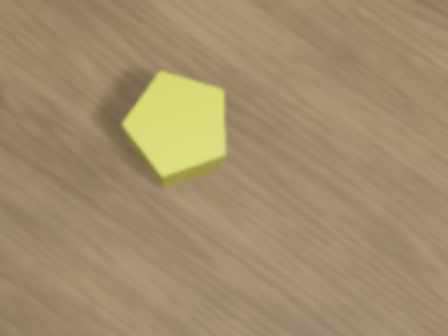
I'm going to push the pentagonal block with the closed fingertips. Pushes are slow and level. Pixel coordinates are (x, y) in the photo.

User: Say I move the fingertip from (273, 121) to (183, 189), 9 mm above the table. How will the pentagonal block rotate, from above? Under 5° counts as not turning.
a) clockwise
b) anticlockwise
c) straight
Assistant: a
